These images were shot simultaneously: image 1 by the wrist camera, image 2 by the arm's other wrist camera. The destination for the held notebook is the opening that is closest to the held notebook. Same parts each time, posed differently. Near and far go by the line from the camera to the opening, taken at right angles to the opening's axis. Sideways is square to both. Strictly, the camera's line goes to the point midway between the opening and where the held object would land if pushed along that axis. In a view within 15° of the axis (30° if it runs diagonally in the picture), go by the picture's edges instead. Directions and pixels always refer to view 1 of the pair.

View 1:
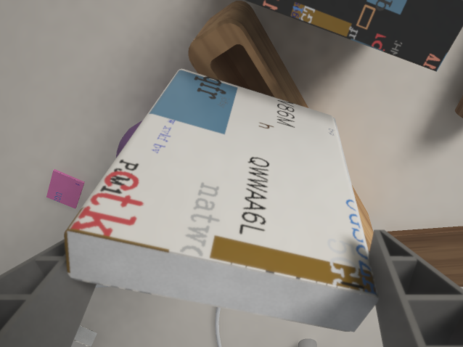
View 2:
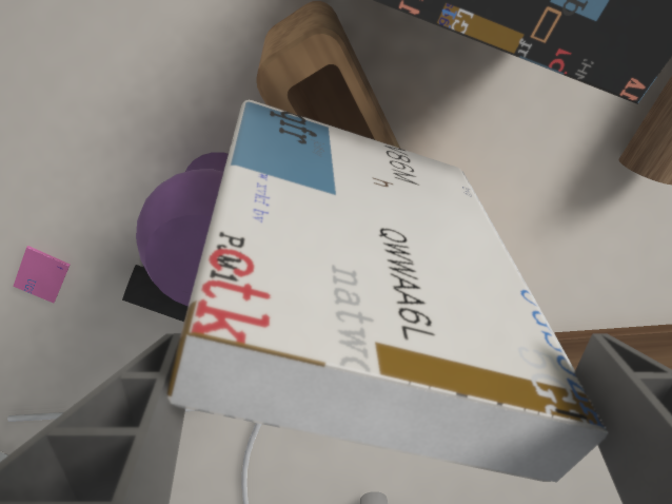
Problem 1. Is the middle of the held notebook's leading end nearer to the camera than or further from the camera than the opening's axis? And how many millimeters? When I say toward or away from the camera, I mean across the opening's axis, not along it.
9 mm nearer
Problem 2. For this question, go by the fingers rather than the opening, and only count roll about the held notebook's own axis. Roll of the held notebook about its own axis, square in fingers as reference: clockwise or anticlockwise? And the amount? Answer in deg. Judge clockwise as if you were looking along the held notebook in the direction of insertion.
18 degrees clockwise
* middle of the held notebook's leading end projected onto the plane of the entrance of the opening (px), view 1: (256, 104)

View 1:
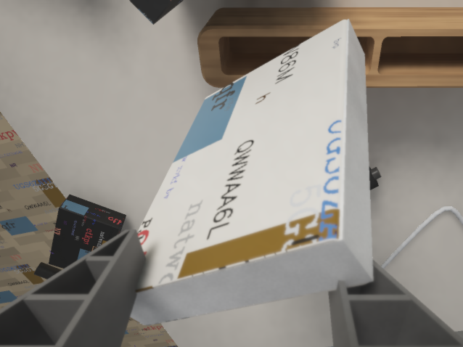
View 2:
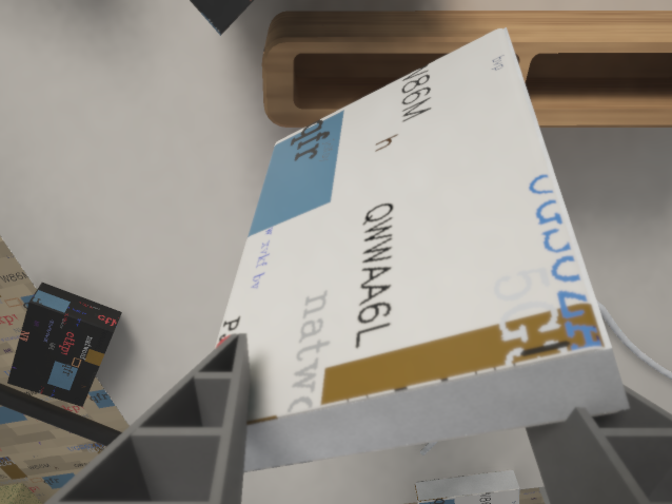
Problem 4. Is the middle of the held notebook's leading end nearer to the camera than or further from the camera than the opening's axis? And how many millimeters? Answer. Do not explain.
2 mm further
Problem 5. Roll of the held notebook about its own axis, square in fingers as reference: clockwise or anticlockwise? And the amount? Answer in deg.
32 degrees anticlockwise
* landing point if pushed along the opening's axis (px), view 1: (278, 60)

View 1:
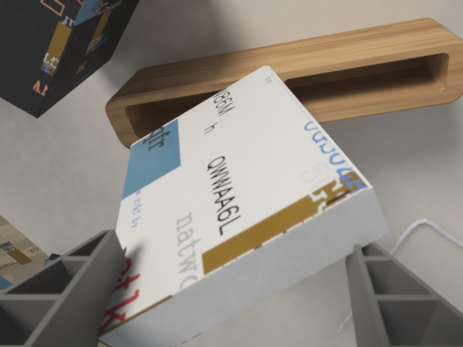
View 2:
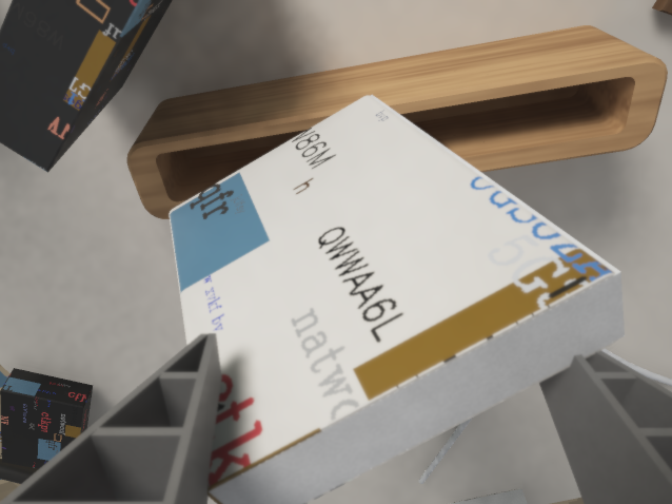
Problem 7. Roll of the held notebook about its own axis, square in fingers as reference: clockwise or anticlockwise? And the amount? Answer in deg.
26 degrees anticlockwise
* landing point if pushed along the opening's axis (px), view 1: (210, 112)

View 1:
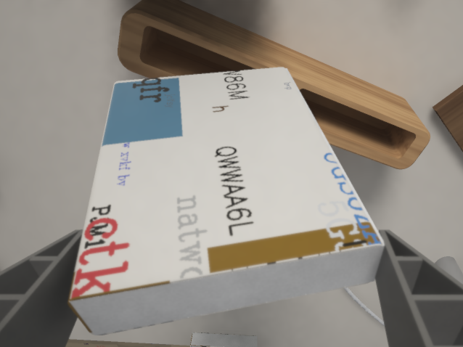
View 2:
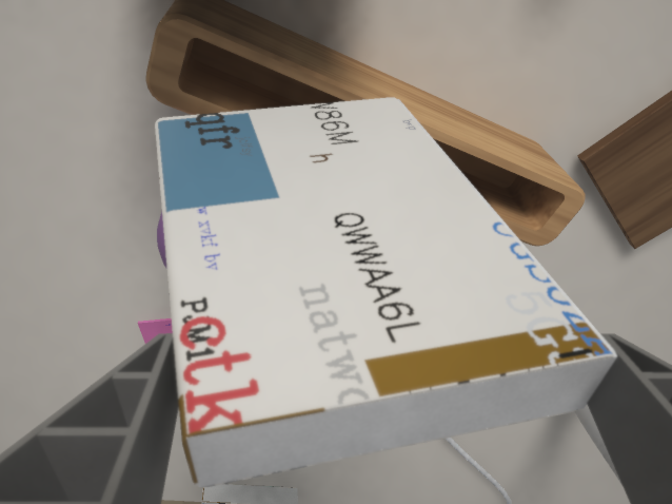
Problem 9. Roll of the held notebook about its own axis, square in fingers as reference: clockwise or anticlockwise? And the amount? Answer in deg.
1 degree clockwise
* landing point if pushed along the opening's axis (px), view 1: (212, 71)

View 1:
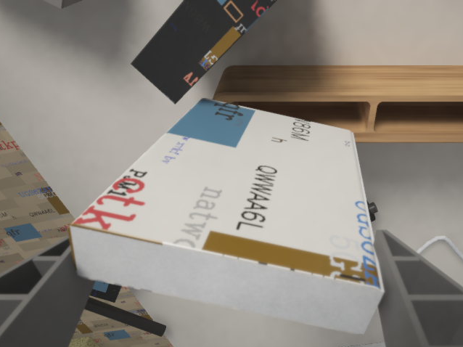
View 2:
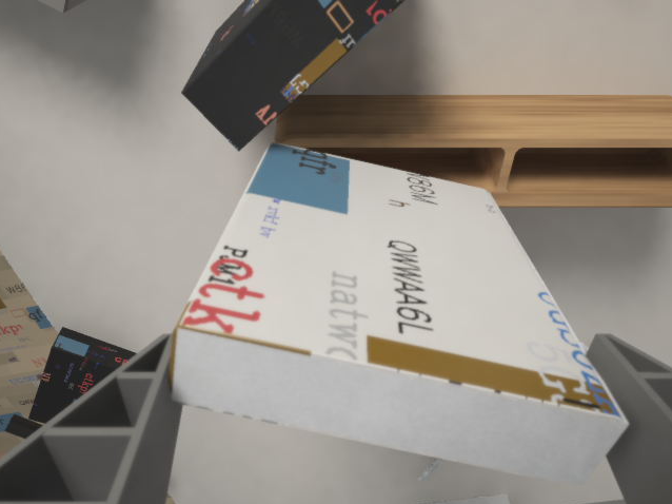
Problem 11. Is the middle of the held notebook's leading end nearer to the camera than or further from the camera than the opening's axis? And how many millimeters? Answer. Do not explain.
5 mm nearer
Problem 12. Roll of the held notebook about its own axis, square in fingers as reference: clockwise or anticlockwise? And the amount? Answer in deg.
11 degrees clockwise
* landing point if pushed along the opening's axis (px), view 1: (275, 110)
